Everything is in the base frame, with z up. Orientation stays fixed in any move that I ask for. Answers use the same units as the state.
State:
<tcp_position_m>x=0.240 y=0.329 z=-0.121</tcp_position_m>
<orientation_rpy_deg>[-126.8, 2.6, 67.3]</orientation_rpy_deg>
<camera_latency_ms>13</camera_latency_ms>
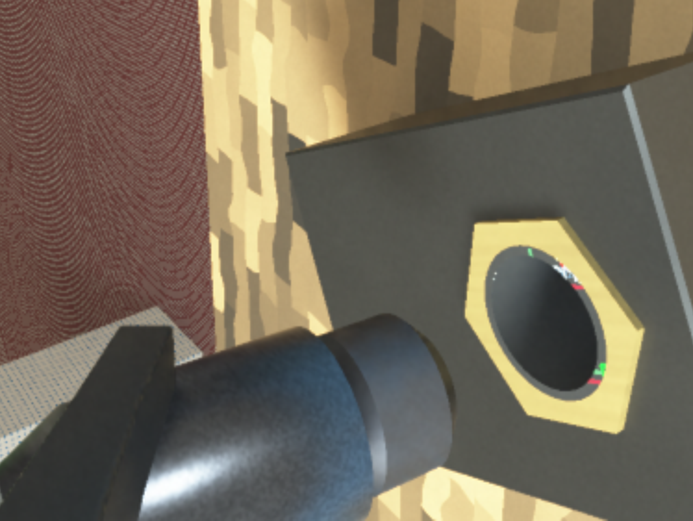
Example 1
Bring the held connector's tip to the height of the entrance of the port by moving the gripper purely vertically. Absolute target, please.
x=0.240 y=0.329 z=-0.143
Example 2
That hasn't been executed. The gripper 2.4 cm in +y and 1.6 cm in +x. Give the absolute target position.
x=0.256 y=0.353 z=-0.121
